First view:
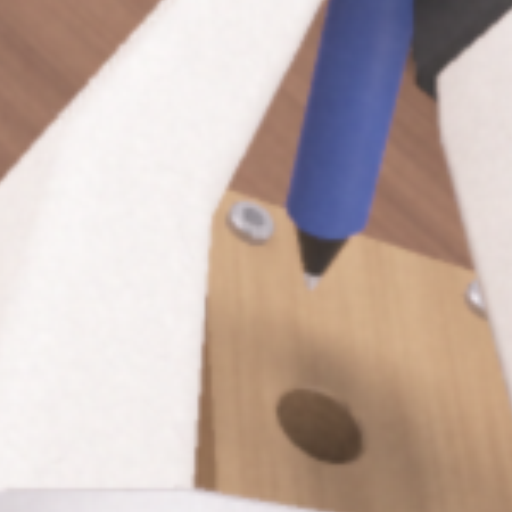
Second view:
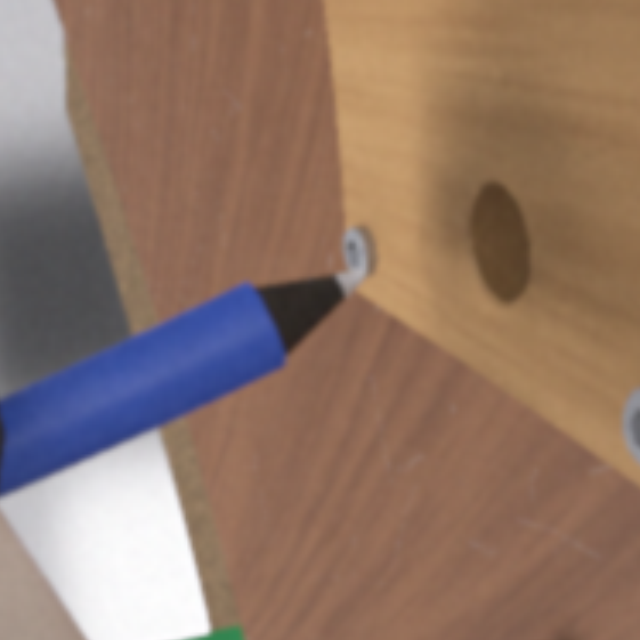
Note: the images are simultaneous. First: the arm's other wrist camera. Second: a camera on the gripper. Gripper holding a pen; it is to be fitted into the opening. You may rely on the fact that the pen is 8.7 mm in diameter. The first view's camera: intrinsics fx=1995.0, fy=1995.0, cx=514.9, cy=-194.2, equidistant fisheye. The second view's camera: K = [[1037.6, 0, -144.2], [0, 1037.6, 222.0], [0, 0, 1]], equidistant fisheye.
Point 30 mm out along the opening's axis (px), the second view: [164, 308]
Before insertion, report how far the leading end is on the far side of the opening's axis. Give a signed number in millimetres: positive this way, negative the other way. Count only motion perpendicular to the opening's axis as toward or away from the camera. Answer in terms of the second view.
12.6
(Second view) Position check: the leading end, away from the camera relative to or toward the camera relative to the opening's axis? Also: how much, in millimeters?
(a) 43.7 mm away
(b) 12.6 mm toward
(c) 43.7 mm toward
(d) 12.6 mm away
d
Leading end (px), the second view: [363, 274]
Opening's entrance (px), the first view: [321, 423]
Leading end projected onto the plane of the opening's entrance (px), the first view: [277, 333]
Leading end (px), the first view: [310, 287]
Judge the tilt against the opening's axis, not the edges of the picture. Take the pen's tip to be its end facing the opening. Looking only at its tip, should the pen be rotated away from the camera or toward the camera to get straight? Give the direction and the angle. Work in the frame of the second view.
Away from the camera, 9°
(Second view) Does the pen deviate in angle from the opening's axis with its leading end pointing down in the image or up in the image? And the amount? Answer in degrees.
Up, 15°
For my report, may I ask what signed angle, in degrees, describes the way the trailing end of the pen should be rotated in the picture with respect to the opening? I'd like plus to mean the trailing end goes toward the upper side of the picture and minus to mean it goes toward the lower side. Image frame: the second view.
+15°
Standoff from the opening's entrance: 7.7 mm
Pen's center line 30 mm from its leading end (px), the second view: [75, 414]
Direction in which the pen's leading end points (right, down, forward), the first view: [-0.22, 0.88, 0.43]
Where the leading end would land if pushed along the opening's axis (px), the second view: [433, 260]
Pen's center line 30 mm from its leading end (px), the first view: [361, 58]
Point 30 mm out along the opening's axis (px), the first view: [463, 233]
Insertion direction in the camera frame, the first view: [-0.51, 0.77, 0.38]
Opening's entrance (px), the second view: [496, 243]
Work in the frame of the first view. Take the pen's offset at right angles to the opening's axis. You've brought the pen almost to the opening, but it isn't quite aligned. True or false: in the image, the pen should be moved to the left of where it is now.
False
